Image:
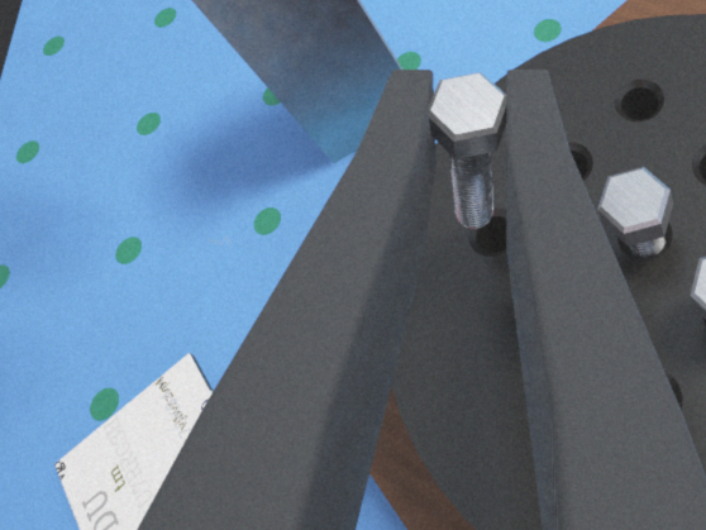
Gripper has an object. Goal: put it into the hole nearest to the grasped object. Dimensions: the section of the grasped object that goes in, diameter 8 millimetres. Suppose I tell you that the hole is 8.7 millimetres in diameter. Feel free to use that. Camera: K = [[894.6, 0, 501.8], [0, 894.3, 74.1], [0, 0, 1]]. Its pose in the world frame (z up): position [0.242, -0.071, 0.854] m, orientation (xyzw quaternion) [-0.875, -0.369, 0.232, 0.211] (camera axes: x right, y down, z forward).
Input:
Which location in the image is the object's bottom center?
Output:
(474, 212)
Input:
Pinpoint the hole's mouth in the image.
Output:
(493, 232)
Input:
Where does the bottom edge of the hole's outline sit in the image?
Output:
(493, 250)
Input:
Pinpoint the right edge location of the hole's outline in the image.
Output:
(512, 229)
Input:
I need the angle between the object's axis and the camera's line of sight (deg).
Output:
25
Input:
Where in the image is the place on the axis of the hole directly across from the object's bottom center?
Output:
(479, 211)
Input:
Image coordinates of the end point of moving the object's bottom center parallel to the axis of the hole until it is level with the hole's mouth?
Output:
(487, 232)
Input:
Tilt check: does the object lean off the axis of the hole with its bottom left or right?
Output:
Left
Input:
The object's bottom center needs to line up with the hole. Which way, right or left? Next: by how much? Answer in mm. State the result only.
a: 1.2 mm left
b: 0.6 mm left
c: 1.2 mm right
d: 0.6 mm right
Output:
c
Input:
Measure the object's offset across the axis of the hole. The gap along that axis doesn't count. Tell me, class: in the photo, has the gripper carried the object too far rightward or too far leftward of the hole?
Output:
It has carried it too far leftward.
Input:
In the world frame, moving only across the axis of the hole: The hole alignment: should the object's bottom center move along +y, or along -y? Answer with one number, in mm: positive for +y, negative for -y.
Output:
1.0
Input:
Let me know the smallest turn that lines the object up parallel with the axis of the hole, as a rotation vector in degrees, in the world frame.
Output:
[11, -10, 0]
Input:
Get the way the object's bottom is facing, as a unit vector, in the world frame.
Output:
[-0.17, -0.19, -0.97]
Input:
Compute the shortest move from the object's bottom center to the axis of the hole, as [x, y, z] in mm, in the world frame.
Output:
[0.8, 1.0, 0.0]
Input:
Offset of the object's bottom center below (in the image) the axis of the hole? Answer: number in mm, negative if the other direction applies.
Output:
0.0
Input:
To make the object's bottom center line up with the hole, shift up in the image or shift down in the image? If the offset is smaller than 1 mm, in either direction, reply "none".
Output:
none
